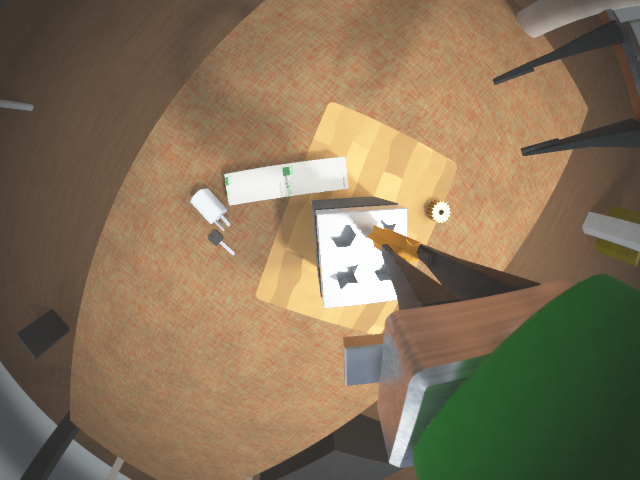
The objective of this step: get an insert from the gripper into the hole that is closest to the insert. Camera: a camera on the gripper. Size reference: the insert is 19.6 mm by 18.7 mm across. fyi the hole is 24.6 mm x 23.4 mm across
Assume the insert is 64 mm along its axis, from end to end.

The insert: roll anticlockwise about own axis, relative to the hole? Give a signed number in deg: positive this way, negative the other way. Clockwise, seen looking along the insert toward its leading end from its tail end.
0
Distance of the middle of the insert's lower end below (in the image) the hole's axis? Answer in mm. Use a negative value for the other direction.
0.4
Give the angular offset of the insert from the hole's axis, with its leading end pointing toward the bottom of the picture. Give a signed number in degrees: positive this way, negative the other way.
2
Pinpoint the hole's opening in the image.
(385, 232)
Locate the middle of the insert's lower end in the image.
(376, 235)
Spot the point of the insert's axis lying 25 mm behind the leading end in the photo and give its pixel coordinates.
(387, 241)
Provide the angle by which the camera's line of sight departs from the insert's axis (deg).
23°
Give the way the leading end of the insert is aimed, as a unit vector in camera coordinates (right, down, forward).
[-0.14, -0.20, 0.97]
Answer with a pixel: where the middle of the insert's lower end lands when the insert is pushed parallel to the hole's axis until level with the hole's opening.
(374, 233)
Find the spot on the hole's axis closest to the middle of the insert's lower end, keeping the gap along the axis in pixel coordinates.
(388, 234)
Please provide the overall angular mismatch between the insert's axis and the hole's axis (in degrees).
5°
